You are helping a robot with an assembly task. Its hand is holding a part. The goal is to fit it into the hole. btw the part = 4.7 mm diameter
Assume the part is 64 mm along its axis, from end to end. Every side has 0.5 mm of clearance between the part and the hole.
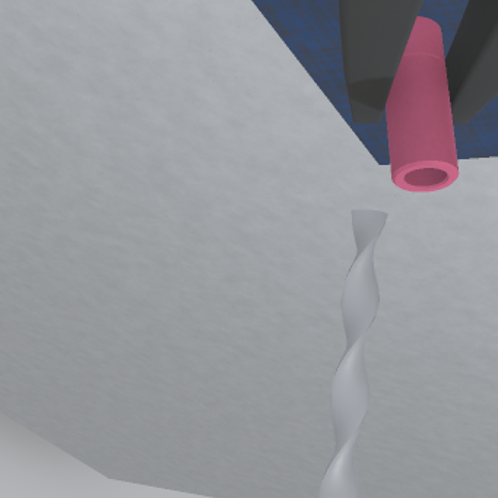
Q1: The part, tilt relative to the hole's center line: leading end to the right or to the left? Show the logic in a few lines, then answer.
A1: Leading end at (369, 212)
30 mm back along its center line: (343, 454)
If it were straight, that would be at (386, 453)
The difference has a component of 44.0 px to the left
At about 8.75 px/mm, that's 44.0 / 8.75 = 5.0 mm
Its rear end leans asin(5.0 / 30) = 10° that way, so its leading end points to the right
Answer: Right
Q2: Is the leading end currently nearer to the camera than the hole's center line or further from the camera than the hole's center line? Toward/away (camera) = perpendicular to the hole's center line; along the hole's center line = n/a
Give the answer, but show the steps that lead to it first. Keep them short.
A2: Leading end at (369, 212), hole at (425, 178)
Gap along the axis ≈ 5.8 mm
Pushed straight in, it lands at (366, 172)
Its miss has a component of 10.8 px nearer to the camera
Scale that way ≈ 3.4 px/mm
Offset = 10.8 / 3.4 = 3.2 mm
Answer: Nearer
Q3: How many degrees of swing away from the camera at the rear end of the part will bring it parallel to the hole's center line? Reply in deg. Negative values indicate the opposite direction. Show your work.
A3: If it were straight, the part would be seen about 65° from end-on
It's seen about 70° from end-on
Its rear end leans 70 - 65 = 5° further from the camera, so its leading end points nearer to the camera
Answer: -5
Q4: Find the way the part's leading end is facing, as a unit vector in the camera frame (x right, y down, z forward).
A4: [0.15, -0.90, 0.42]
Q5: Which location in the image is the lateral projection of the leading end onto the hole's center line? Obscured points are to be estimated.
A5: (429, 218)
